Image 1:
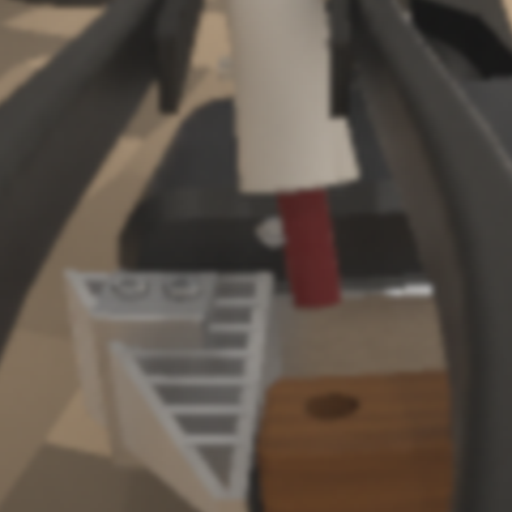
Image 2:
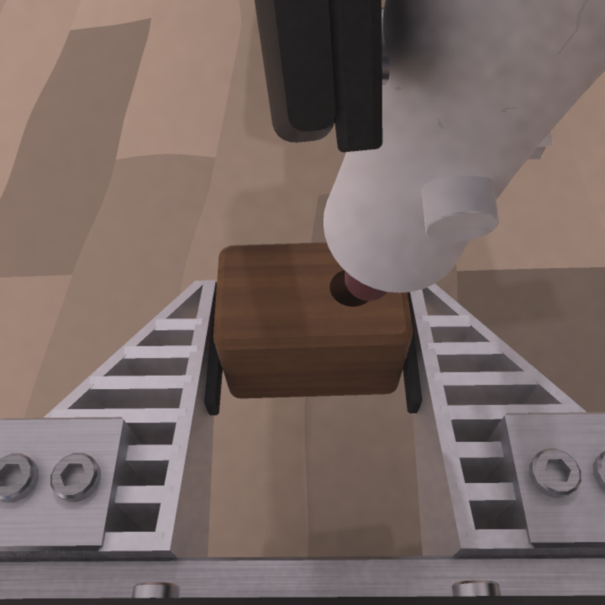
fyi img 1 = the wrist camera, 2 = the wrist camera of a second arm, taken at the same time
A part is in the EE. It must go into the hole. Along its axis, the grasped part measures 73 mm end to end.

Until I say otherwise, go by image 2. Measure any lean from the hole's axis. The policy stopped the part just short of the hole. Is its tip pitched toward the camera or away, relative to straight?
Its tip is pitched away from the camera.
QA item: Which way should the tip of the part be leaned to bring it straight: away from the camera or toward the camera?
The tip should be leaned 14° toward the camera.
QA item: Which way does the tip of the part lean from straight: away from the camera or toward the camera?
The tip leans 14° away from the camera.
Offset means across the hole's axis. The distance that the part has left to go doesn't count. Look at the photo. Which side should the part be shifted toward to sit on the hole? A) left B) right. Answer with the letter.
A
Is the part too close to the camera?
Yes.
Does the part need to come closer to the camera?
No.
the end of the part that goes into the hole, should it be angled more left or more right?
right
